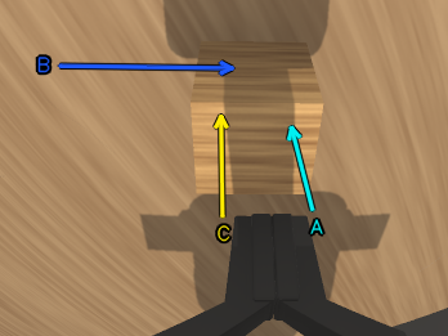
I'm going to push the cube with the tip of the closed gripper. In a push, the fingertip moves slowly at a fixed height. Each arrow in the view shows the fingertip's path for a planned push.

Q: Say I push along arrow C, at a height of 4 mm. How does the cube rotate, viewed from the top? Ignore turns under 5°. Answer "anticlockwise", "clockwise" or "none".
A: clockwise
